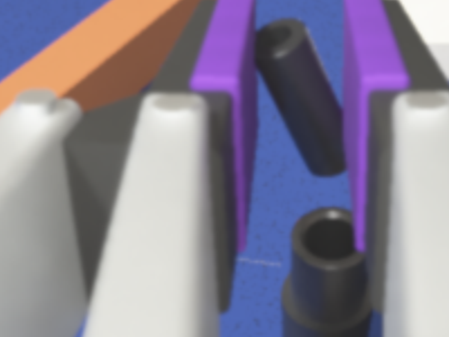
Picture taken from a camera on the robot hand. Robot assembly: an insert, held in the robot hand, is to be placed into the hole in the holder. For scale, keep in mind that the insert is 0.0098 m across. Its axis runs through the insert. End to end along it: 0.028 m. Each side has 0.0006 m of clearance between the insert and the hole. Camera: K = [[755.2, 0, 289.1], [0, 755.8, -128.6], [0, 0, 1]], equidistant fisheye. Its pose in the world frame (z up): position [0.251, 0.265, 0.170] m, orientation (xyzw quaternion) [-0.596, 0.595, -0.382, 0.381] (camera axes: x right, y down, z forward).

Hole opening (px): (332, 235)
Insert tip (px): (332, 156)
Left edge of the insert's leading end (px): (305, 161)
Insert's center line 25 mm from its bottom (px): (282, 51)
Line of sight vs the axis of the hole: 38 degrees
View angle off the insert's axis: 47 degrees
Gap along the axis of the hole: 24 mm
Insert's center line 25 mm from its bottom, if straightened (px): (337, 45)
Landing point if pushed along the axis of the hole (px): (327, 238)
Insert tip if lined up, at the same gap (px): (337, 153)

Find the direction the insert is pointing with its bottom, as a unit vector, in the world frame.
[-0.02, -0.34, -0.94]

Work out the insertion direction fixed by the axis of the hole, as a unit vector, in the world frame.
[0.00, 0.00, -1.00]

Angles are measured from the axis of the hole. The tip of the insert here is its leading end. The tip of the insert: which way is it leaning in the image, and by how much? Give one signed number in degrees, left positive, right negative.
-20°

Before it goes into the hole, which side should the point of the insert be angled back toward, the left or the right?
It should be angled back toward the left.

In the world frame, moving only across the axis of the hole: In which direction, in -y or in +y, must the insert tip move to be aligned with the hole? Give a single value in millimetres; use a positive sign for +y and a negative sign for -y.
-1
